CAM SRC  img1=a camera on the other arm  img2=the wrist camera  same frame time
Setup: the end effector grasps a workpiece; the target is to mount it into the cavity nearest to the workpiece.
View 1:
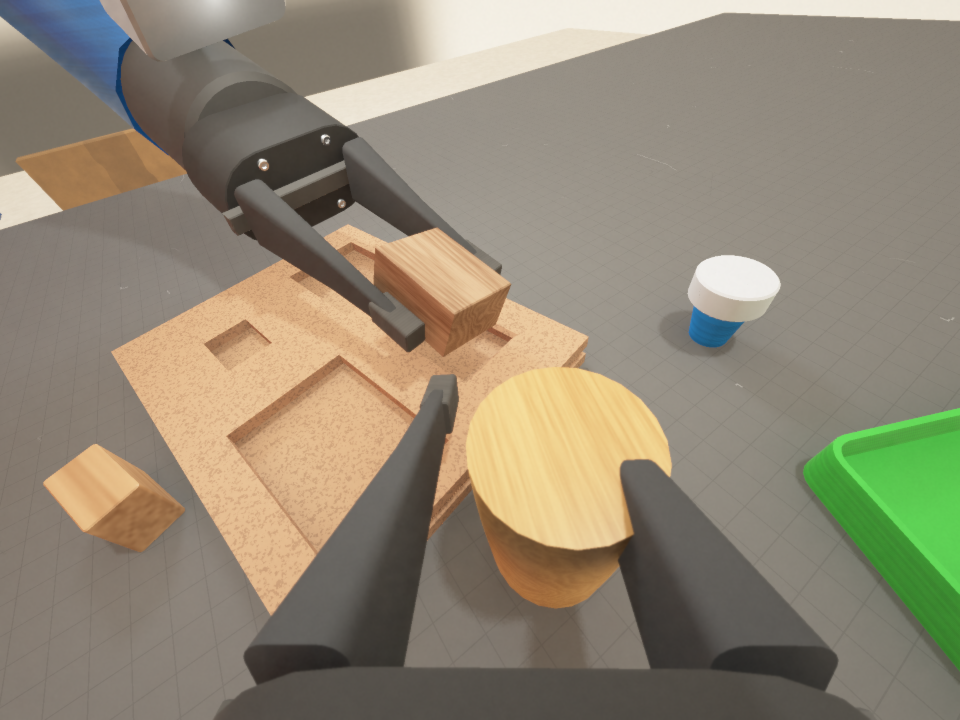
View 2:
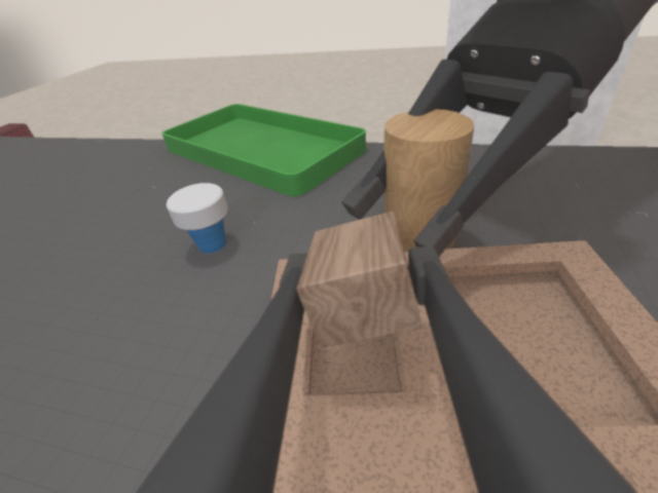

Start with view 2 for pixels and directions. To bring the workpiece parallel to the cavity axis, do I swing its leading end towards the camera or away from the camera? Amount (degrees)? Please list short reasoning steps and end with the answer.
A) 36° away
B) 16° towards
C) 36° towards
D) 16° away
If it were straight, the workpiece would be seen about 42° from end-on
It's seen about 58° from end-on
Its upper end leans 58 - 42 = 16° away from the camera, so its leading end points towards the camera
So: D
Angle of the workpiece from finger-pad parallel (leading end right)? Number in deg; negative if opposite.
13
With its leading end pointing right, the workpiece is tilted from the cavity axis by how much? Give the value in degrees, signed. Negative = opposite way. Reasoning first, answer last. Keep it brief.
Leading end at [369, 300]
20 mm back along its center line: [355, 256]
If it were straight, that would be at [367, 262]
The difference has a component of 11.8 px left
At about 2.73 px/mm, that's 11.8 / 2.73 = 4.3 mm
Its upper end leans asin(4.3 / 20) = 12° that way, so its leading end points right
So: 12
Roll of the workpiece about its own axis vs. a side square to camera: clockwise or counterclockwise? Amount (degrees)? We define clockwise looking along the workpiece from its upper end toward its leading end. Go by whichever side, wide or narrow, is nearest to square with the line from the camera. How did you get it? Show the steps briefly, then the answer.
Across its leading end, its midline runs from [328, 309] to [412, 291]
Square to the camera, that would run from [328, 313] to [411, 287]
So it's rolled about 9° clockwise
So: clockwise, 9°
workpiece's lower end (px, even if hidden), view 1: [435, 310]
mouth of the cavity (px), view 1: [455, 336]
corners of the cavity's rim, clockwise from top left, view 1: [400, 337], [447, 301], [512, 335], [465, 379]
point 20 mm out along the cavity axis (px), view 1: [449, 307]
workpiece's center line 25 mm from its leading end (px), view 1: [444, 266]
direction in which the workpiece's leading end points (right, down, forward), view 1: [-0.24, 0.64, 0.73]
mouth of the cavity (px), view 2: [352, 337]
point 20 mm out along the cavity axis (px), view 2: [349, 307]
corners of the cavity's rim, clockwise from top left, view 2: [314, 299], [387, 295], [401, 387], [307, 391]
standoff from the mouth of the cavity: 23.7 mm
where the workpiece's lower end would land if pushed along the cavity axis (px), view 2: [370, 337]
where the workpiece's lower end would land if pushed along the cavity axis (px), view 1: [443, 345]
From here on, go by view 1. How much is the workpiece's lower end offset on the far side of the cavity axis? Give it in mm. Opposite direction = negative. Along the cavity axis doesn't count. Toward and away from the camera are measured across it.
-4.6
